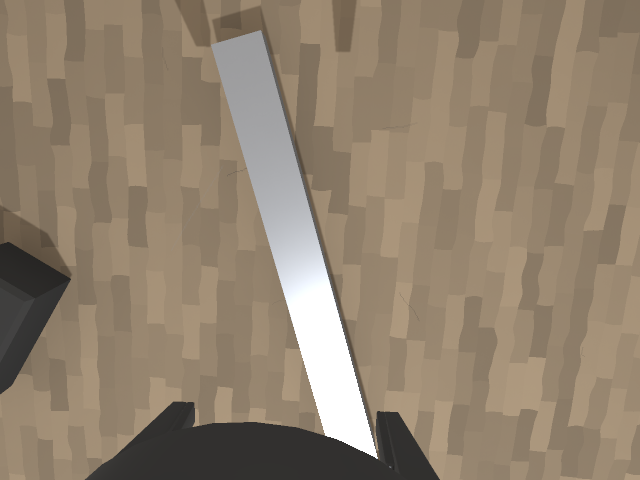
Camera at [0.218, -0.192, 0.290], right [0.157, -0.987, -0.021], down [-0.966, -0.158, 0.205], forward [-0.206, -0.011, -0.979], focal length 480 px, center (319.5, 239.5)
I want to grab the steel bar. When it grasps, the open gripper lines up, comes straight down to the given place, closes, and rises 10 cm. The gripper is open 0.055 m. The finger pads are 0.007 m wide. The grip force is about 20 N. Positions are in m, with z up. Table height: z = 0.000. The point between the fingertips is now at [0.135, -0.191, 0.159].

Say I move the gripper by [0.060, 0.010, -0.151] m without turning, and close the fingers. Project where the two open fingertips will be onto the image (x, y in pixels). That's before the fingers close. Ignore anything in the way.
[260, 175] and [353, 179]

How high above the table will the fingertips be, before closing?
0.007 m

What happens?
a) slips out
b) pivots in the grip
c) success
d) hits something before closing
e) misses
d
